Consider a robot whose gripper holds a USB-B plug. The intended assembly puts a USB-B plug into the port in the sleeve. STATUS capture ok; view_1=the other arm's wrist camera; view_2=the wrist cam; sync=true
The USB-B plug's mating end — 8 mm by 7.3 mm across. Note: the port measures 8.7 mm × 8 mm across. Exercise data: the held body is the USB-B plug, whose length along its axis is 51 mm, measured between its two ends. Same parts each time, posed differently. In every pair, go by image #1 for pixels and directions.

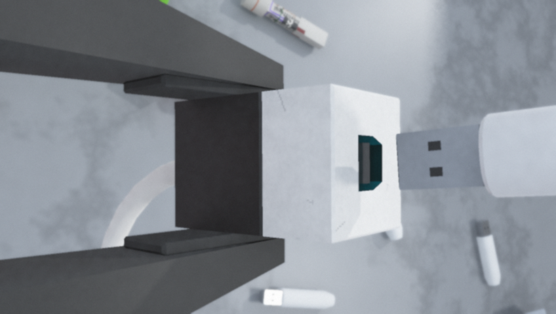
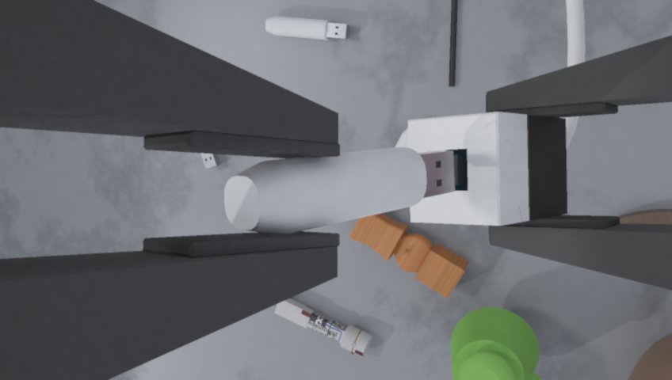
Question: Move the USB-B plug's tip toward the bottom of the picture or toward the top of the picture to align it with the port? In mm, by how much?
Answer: 0.1 mm down
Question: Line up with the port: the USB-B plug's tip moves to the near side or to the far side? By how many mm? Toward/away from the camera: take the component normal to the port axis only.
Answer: 1.5 mm to the far side
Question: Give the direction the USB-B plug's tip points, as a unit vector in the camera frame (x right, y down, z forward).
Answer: [-0.79, 0.08, 0.61]

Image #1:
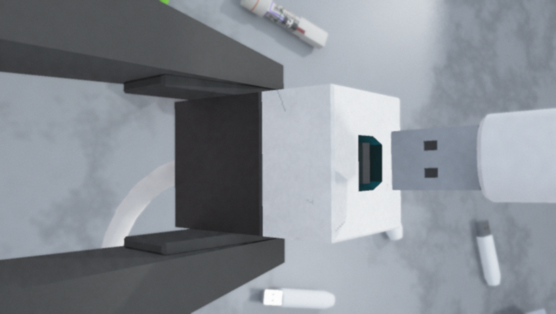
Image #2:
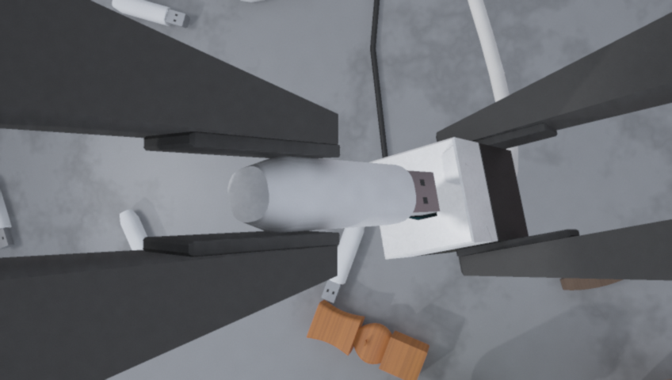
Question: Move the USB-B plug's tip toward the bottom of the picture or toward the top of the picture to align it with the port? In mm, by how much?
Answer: 0.2 mm down
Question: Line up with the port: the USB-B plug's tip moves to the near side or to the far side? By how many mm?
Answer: 5.0 mm to the far side
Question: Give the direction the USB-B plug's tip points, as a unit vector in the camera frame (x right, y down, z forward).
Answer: [-0.79, 0.04, 0.61]

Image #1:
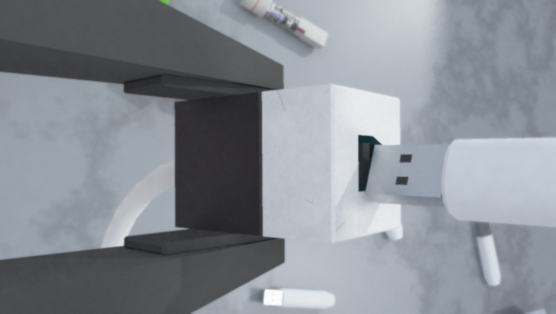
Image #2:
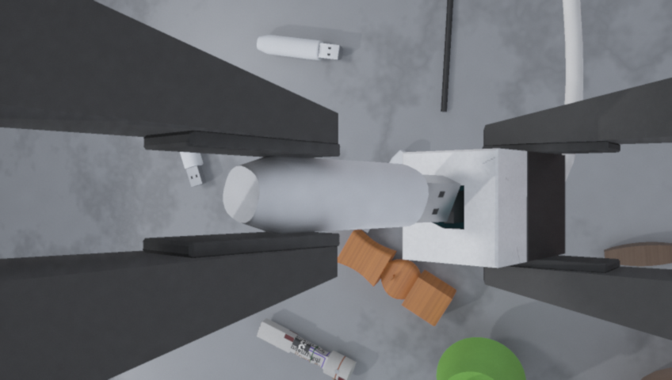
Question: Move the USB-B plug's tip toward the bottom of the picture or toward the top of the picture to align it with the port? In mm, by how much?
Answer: 2.3 mm up
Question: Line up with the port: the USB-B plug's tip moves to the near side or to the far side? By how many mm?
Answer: 1.1 mm to the near side
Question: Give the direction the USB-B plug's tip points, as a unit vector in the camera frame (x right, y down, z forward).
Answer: [-0.80, 0.00, 0.59]
